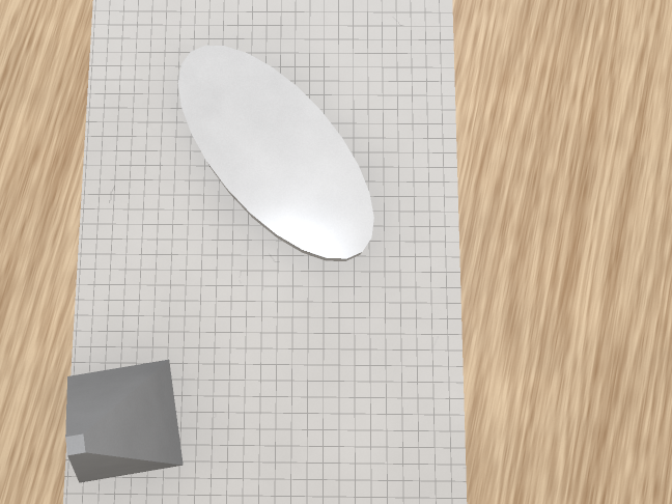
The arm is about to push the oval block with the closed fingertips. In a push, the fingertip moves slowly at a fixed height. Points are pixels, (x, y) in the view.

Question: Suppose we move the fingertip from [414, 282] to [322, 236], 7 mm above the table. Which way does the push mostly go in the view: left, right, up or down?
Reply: left

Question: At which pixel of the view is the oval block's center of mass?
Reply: [274, 152]

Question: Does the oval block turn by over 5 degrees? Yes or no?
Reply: Yes
